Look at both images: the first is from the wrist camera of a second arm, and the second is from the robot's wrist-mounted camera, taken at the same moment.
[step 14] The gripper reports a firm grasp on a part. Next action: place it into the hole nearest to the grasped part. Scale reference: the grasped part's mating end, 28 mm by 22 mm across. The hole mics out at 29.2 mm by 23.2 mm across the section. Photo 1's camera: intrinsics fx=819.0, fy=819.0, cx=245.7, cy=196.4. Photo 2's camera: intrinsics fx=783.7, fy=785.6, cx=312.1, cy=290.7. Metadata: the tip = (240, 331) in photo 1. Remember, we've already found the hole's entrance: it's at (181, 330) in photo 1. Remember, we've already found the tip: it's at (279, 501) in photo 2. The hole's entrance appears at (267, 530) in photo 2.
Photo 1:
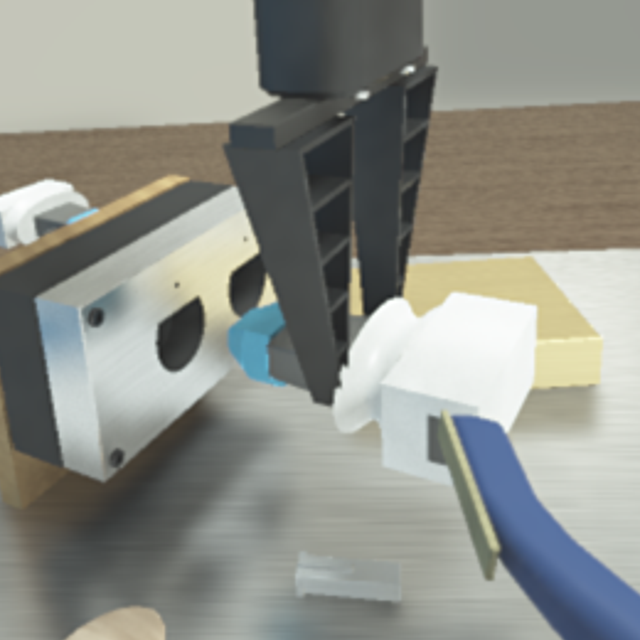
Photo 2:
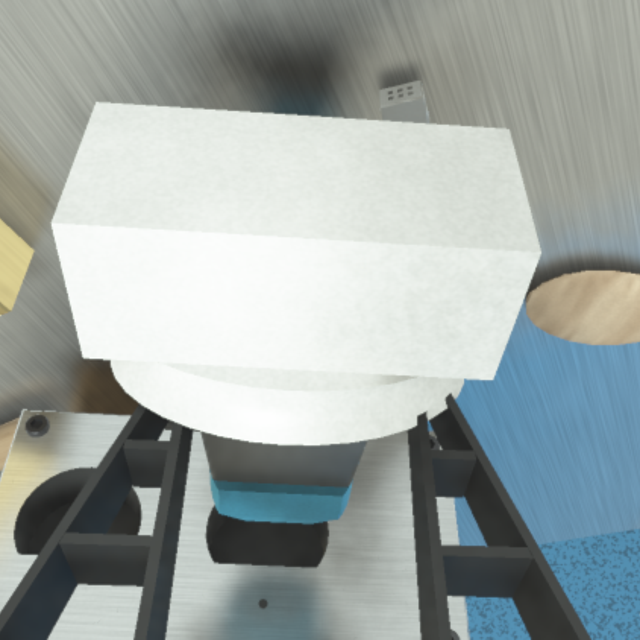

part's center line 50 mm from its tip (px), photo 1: (385, 364)
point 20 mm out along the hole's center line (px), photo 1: (230, 342)
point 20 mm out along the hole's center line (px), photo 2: (269, 488)
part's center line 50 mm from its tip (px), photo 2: (289, 348)
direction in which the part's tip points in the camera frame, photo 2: [-0.06, 0.68, 0.73]
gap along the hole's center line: 26.2 mm
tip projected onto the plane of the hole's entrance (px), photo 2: (275, 557)
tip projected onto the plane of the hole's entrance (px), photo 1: (175, 316)
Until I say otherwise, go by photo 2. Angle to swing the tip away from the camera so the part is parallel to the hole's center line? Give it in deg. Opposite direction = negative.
0
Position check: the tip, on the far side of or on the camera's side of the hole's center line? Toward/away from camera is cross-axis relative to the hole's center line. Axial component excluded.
camera's side
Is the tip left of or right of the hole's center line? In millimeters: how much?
right, 2.3 mm
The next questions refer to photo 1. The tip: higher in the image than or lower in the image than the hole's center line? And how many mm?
higher, 4.1 mm
